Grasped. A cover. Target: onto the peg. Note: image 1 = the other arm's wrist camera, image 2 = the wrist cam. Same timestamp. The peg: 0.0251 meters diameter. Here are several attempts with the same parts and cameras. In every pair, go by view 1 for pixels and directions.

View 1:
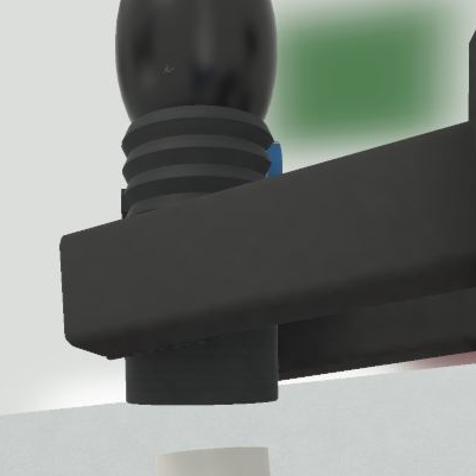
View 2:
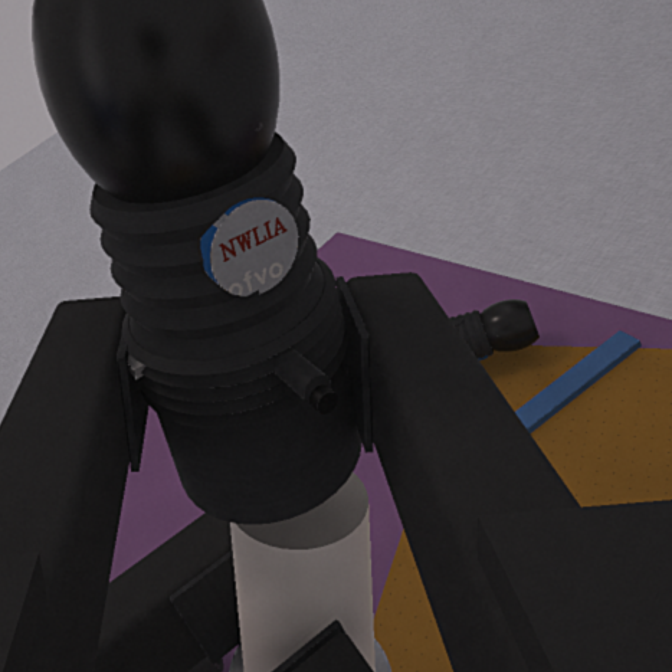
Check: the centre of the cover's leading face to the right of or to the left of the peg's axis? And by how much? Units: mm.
1.3 mm left
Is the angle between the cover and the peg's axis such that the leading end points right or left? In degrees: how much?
3 degrees left
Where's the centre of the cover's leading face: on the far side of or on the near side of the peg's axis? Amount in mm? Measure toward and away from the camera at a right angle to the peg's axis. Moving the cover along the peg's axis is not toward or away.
4.3 mm to the near side
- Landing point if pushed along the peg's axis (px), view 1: (205, 451)

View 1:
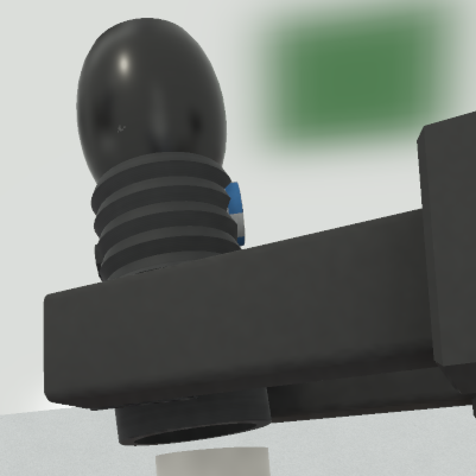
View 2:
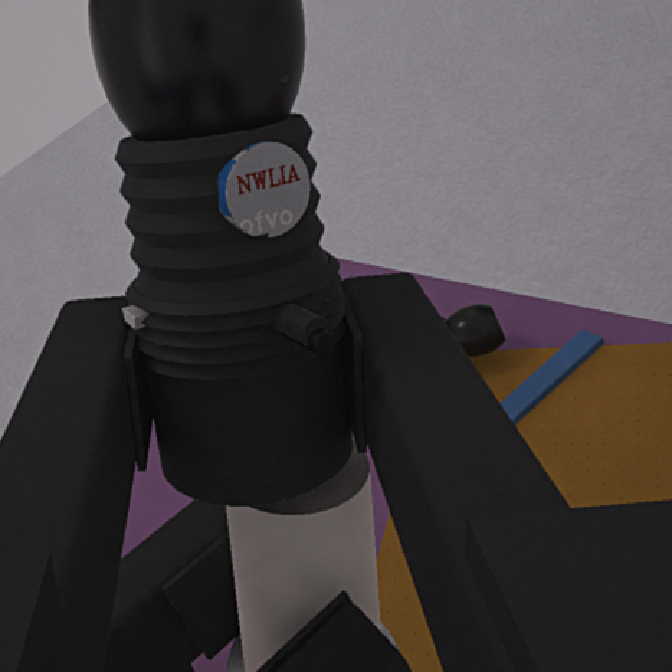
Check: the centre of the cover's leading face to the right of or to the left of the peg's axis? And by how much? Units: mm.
3.2 mm left
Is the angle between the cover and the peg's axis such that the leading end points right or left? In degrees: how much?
4 degrees right
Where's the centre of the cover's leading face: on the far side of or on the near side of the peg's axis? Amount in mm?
5.5 mm to the near side
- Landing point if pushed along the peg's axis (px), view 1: (197, 452)

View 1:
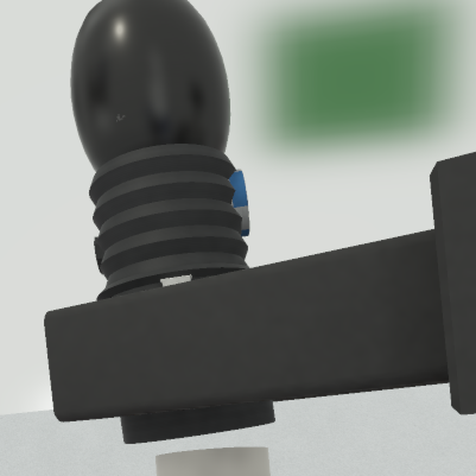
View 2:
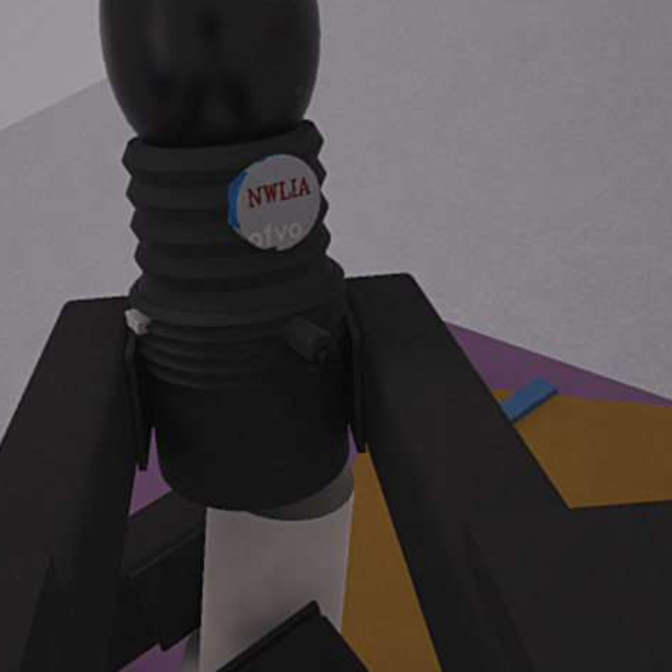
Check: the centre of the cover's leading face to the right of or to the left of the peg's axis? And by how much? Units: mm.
2.2 mm left
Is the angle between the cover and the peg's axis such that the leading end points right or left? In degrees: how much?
4 degrees right
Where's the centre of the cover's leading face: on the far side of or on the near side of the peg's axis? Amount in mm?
4.5 mm to the near side
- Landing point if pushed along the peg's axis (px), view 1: (201, 452)

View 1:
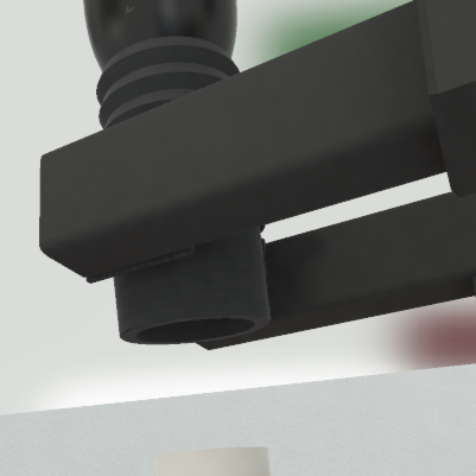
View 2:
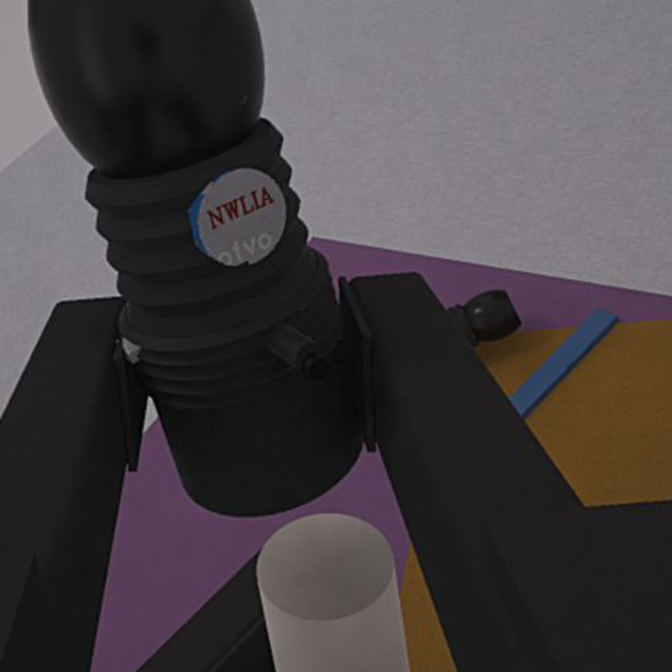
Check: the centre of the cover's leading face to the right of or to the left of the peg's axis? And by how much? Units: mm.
1.7 mm left
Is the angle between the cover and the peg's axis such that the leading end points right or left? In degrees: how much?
2 degrees right
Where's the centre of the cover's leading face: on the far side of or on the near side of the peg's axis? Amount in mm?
5.5 mm to the near side
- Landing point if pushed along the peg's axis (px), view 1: (203, 451)
